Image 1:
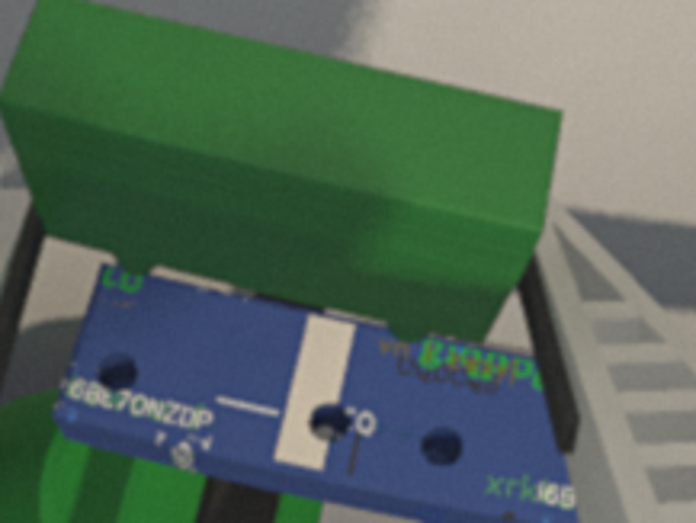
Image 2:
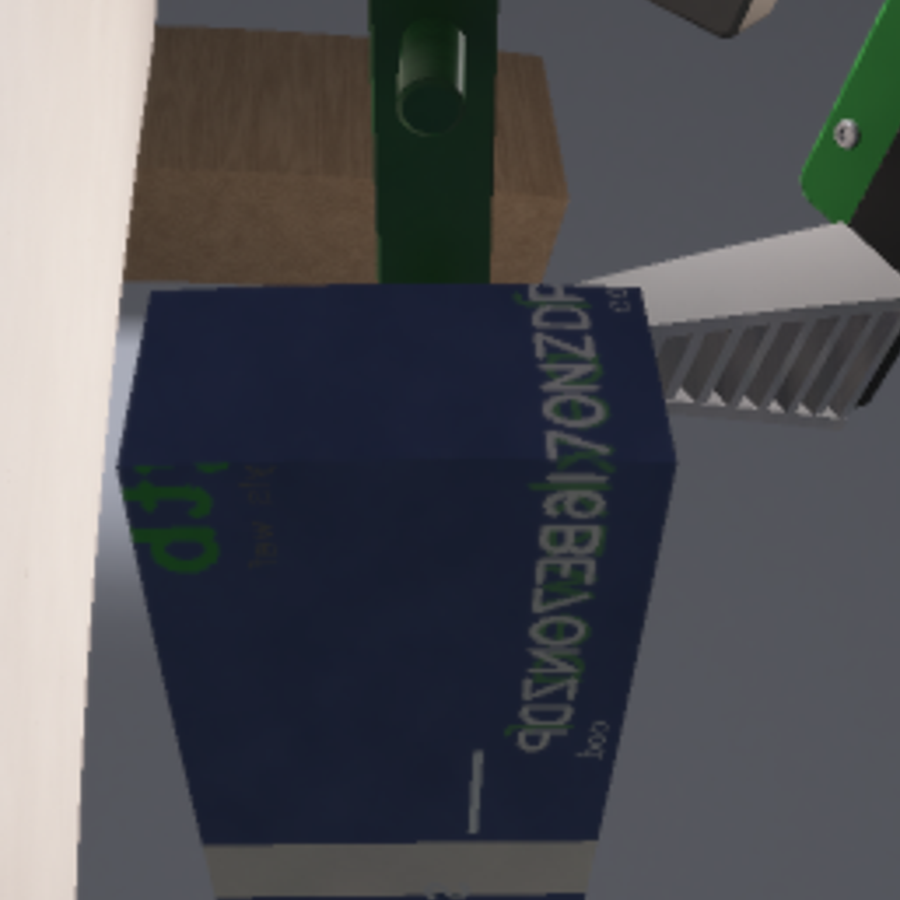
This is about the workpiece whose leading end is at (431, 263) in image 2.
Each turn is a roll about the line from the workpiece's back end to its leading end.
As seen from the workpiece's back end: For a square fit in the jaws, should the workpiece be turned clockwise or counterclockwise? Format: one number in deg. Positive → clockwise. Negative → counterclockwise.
-14
